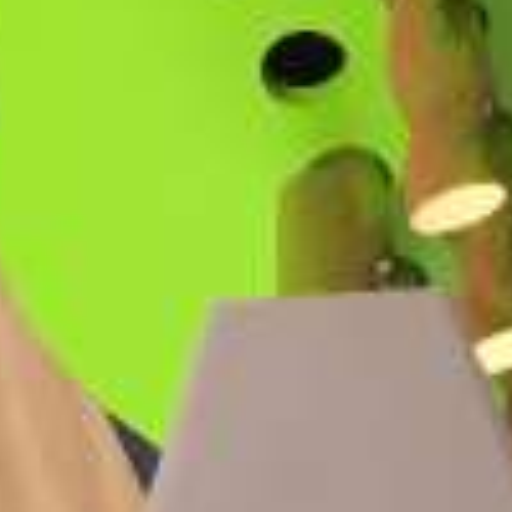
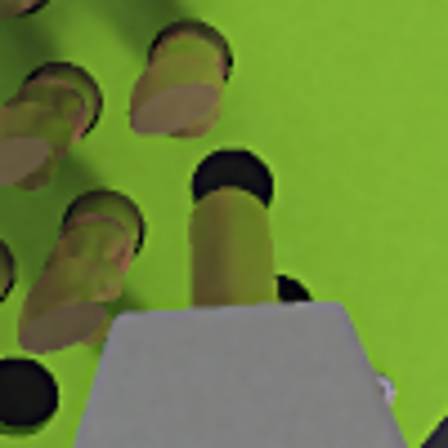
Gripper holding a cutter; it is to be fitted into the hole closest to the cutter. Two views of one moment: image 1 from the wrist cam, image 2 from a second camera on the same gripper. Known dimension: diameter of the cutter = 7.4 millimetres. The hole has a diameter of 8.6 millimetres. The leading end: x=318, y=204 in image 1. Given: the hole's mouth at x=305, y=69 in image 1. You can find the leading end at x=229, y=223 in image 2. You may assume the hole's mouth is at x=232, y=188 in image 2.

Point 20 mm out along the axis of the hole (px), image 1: x=314, y=186
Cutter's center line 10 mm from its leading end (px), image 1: x=320, y=249
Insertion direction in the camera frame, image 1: [-0.08, -0.51, 0.86]
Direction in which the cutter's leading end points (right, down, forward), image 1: [-0.05, -0.31, 0.95]
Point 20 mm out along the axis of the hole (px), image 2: x=231, y=218
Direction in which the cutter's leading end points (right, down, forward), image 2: [-0.05, -0.31, 0.95]
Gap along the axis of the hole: 22.8 mm
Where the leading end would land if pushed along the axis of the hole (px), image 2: x=230, y=188
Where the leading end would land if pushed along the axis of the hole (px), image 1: x=306, y=69

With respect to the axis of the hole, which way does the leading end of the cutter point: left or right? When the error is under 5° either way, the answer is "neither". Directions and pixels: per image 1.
neither

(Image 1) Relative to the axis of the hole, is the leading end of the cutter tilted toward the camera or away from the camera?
Away

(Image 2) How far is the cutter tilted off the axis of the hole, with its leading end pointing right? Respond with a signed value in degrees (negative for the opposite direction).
-2
